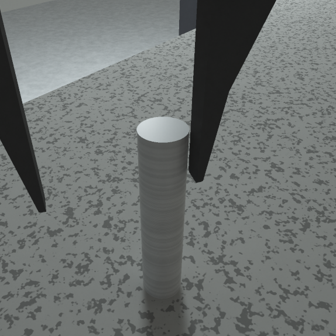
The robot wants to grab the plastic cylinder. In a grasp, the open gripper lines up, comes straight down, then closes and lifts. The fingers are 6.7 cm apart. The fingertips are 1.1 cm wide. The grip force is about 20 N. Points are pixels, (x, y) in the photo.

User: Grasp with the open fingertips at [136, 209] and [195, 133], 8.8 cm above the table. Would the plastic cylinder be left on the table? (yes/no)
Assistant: no
